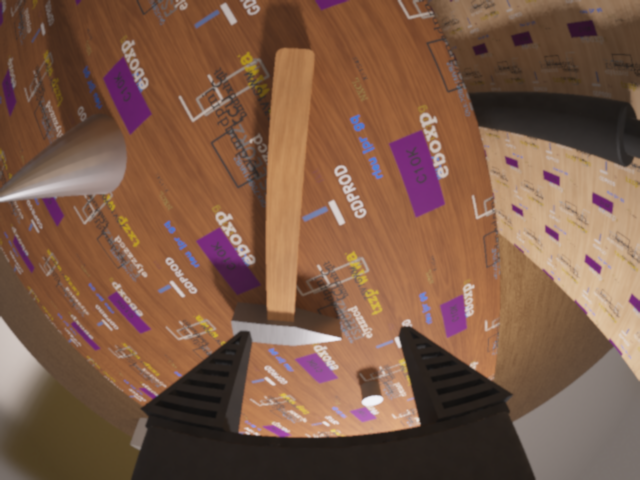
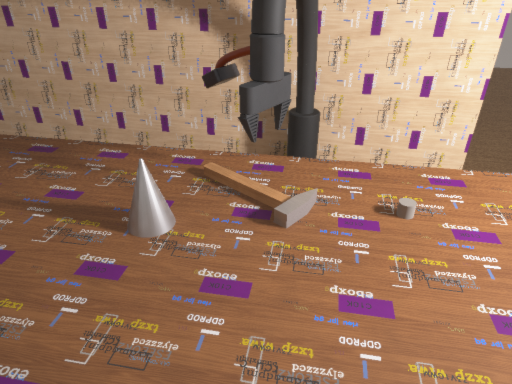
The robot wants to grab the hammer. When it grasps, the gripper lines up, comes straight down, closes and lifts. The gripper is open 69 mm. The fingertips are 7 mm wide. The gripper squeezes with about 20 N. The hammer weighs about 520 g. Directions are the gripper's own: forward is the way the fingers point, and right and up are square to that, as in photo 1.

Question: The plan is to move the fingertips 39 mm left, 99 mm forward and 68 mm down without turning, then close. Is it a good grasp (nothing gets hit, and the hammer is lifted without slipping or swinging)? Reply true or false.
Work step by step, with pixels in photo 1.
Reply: Open fingertips: [242, 303] and [316, 304]
Their height above the table: 11 mm
Way in: clear.
The fingers overlap it by 9 mm from their tips.
Width at the pads: 24 mm
Once gripped, the pads press on it about 5° from head-on.
Weight: about 520 g
Center of mass: [278, 314], 12 mm horizontally from the middle of where it's gripped
The pads can hold that.
Answer: true
